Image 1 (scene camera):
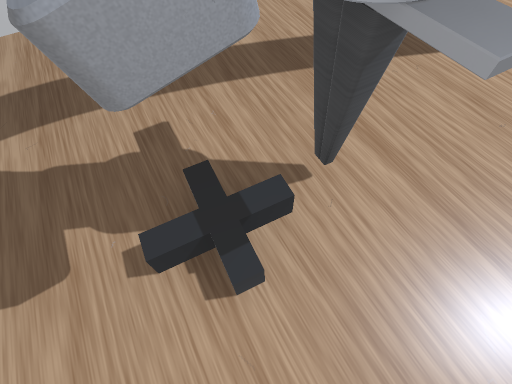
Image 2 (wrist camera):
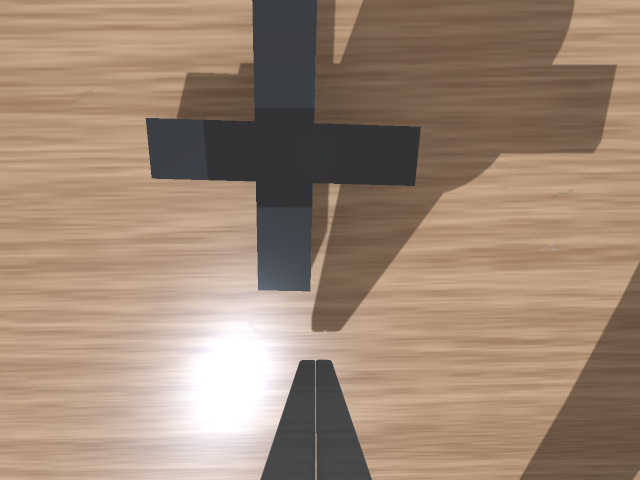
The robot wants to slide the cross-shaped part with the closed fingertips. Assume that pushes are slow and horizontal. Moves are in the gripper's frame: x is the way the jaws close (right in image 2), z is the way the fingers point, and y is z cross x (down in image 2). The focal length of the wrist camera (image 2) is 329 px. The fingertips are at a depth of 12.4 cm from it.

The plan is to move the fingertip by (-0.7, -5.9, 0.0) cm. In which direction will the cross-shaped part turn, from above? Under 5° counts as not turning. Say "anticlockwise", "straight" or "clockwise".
straight

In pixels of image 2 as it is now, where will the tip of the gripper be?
(294, 212)

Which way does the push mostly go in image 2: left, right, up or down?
up

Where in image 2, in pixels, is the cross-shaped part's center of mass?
(287, 153)

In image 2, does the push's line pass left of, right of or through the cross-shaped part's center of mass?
Through it
